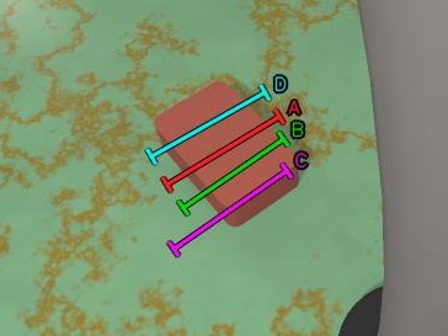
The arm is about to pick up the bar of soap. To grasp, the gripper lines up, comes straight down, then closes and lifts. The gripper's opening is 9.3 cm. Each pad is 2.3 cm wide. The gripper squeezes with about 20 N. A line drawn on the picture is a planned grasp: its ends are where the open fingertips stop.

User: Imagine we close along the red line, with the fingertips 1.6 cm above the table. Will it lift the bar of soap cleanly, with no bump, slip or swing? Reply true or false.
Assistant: true
